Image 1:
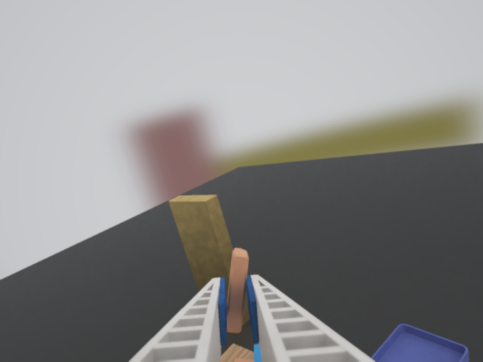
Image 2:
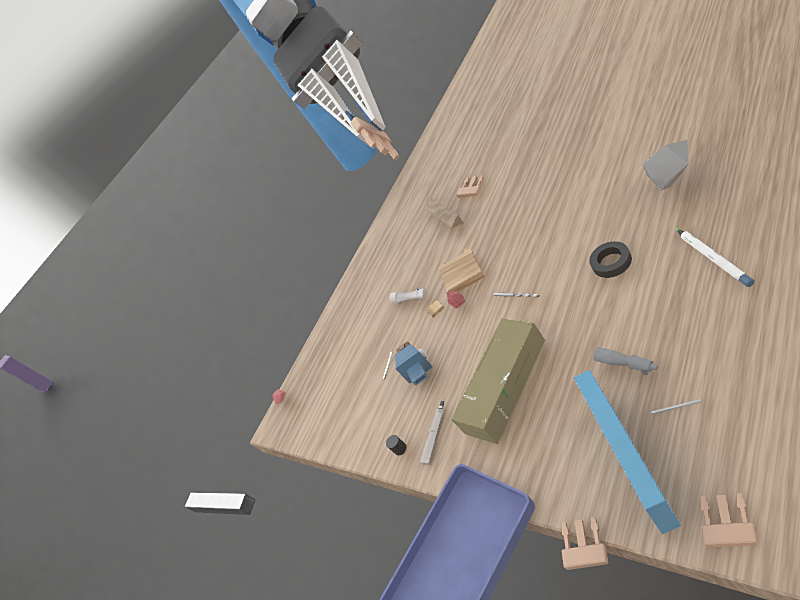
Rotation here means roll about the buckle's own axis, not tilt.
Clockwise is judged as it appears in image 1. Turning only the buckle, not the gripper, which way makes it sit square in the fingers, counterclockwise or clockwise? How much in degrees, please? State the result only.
10° counterclockwise

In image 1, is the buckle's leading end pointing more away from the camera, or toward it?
away

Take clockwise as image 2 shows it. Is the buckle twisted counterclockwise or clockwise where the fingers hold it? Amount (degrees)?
10° counterclockwise

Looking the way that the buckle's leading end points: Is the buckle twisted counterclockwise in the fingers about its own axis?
no

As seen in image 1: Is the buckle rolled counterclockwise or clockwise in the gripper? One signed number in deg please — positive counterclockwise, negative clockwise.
-10
